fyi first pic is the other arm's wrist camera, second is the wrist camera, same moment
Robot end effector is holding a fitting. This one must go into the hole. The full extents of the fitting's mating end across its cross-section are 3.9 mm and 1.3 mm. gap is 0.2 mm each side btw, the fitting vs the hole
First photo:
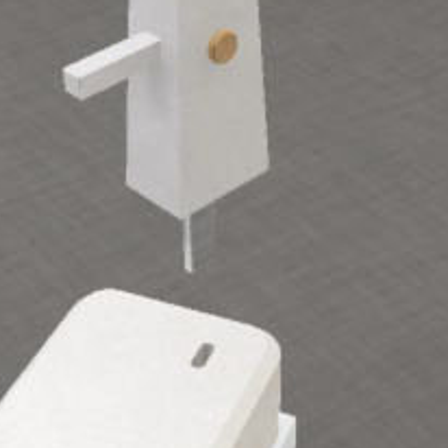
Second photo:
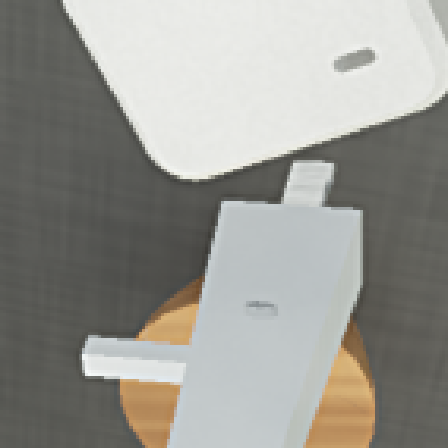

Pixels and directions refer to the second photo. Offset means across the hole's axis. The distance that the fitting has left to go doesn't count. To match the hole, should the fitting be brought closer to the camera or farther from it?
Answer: Closer
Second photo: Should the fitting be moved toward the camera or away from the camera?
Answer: toward the camera
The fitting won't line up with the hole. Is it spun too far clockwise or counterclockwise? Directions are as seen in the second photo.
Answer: It's spun 24° too far clockwise.
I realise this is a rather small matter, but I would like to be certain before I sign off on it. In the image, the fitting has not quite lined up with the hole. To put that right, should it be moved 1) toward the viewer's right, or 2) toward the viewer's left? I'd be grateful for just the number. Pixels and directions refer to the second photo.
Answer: 1
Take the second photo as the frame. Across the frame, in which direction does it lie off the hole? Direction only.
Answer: left
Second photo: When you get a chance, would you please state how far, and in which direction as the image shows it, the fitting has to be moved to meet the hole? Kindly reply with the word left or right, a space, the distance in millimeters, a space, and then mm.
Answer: right 0.8 mm
